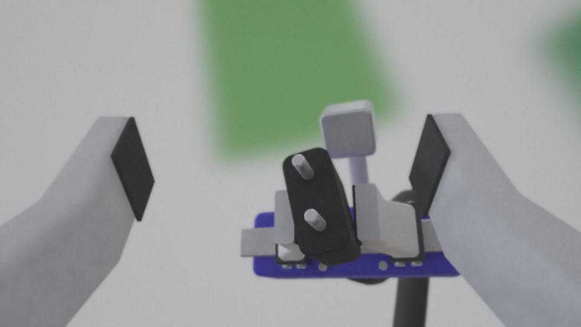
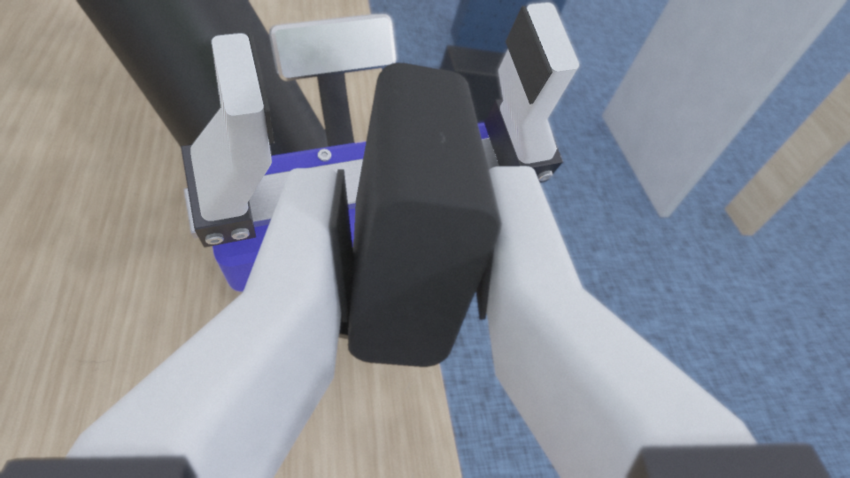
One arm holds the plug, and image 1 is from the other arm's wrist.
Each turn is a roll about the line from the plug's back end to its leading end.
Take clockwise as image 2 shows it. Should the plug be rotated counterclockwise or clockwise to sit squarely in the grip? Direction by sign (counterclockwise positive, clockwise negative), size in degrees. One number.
+12
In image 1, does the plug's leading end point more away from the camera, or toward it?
toward
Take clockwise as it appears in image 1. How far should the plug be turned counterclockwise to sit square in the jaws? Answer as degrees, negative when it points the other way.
-12
